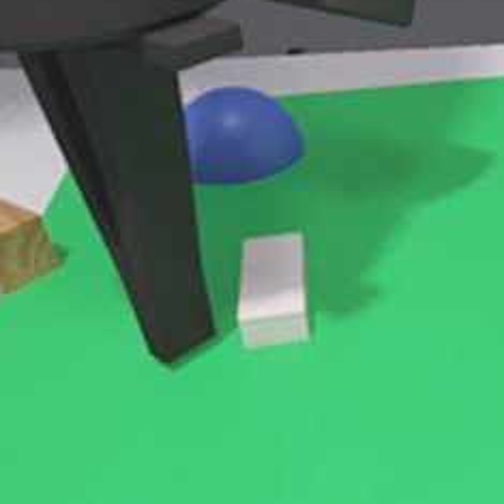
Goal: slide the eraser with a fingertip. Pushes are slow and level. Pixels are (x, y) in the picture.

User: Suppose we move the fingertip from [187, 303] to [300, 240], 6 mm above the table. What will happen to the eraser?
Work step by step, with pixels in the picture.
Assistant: In the picture, it goes mostly right.
The center of mass is at [275, 286].
The push's line passes above the center of mass.
Pushing right, above the center of mass, turns it clockwise.
Answer: It slides, and turns clockwise by about 35° (seen from above).
